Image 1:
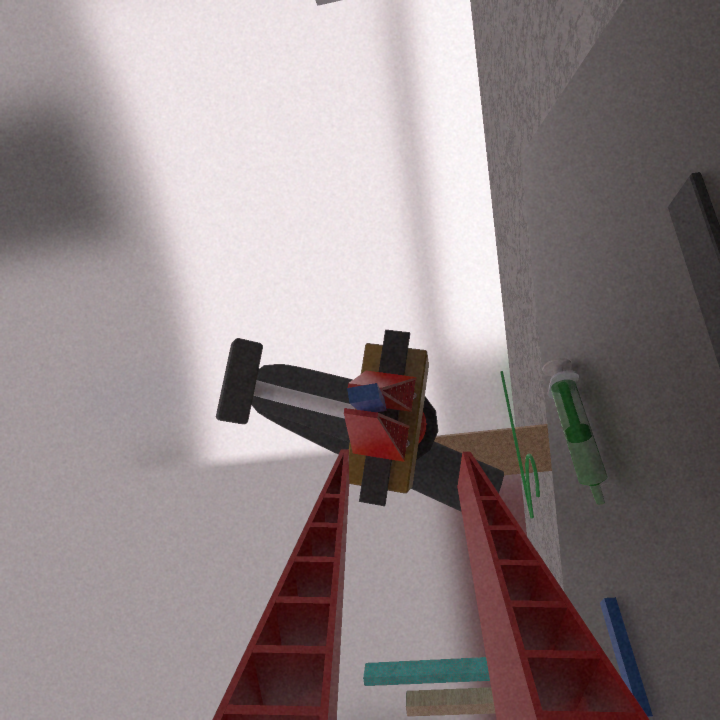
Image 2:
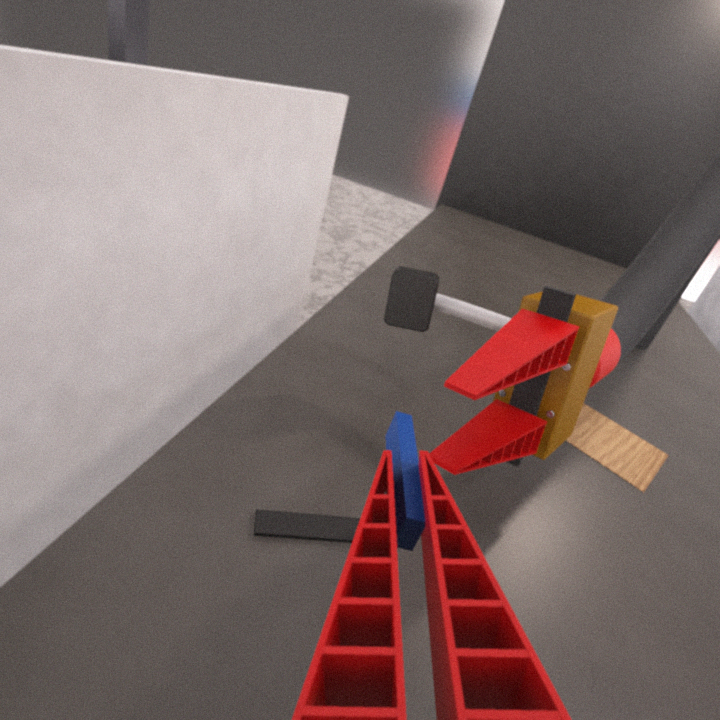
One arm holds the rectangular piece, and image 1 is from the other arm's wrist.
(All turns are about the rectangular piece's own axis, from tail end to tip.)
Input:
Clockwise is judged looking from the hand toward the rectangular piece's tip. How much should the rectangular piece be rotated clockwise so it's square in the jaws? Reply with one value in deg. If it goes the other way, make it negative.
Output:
-18
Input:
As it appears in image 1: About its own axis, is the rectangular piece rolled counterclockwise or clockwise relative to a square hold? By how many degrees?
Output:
Counterclockwise, 18 degrees
